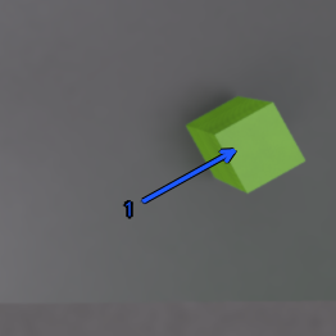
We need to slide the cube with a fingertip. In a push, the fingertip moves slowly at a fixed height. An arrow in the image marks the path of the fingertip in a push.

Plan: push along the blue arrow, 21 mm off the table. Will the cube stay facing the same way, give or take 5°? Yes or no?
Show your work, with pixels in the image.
The push goes from (143, 200) to (233, 151).
In the image, it goes mostly right.
The center of mass is at (242, 142). Projected to the push's height, it's at (246, 143).
The push's line passes through the center of mass.
Pushing right, through the center of mass, slides it with almost no turn.
Answer: Yes
